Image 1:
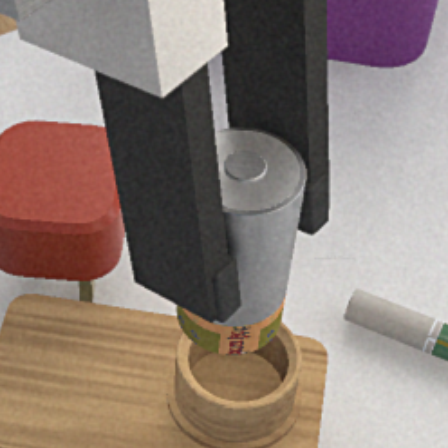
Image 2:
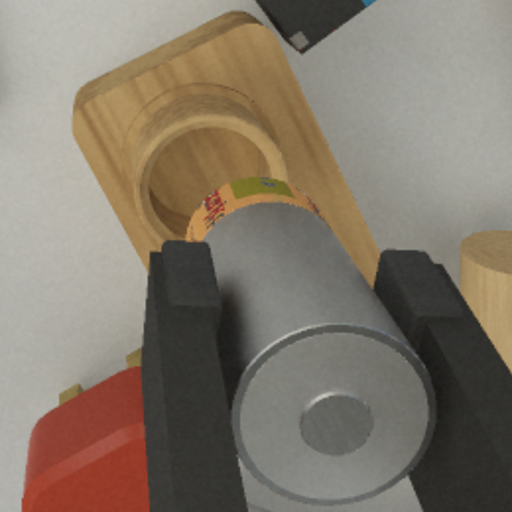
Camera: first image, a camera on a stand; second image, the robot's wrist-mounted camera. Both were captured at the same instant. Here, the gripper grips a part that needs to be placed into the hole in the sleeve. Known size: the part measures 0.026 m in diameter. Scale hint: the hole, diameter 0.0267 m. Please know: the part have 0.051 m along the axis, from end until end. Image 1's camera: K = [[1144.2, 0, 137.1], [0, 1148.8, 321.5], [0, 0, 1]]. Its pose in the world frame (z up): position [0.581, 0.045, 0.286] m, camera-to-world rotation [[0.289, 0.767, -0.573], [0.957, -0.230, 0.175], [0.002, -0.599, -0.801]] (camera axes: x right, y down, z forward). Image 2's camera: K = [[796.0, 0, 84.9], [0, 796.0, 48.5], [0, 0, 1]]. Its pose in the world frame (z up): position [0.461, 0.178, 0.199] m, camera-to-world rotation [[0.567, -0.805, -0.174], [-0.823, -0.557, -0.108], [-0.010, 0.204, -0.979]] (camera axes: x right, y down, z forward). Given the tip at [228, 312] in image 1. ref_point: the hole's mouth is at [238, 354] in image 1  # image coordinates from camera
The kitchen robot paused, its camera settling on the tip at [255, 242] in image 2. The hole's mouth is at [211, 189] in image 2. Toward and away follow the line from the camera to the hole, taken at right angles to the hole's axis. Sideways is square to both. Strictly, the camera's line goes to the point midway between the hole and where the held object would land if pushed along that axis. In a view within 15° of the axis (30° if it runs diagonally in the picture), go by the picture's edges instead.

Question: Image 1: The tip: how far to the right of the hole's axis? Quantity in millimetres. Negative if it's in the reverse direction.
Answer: -3.8
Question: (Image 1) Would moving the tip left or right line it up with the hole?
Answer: Right
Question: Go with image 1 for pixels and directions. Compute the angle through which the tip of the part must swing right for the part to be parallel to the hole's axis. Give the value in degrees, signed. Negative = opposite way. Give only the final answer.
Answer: 0
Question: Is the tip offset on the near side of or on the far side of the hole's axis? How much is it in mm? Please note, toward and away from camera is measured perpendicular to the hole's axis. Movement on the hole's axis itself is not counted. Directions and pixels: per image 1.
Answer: Near side, 3.5 mm
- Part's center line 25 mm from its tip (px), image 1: [236, 246]
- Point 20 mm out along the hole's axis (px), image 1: [244, 308]
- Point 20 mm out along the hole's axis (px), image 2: [227, 229]
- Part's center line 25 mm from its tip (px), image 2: [286, 312]
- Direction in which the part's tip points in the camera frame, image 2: [0.01, -0.20, 0.98]
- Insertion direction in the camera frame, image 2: [0.01, -0.20, 0.98]
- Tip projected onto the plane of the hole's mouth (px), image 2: [234, 196]
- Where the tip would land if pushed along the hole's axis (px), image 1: [223, 364]
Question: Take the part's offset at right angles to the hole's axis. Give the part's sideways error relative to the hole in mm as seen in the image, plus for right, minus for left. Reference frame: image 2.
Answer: +3.9 mm
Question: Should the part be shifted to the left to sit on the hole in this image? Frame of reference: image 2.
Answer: Yes
